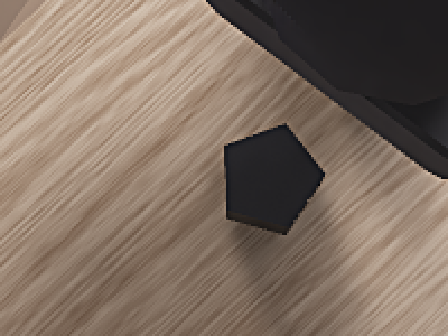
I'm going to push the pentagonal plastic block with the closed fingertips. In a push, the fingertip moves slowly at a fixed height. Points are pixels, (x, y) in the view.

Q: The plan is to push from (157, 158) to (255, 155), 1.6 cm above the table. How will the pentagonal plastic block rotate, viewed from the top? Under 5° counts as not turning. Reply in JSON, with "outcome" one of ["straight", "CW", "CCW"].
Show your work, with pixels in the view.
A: In the view, it goes mostly right.
The center of mass is at (269, 181).
The push's line passes above the center of mass.
Pushing right, above the center of mass, turns it clockwise.
Answer: {"outcome": "CW"}
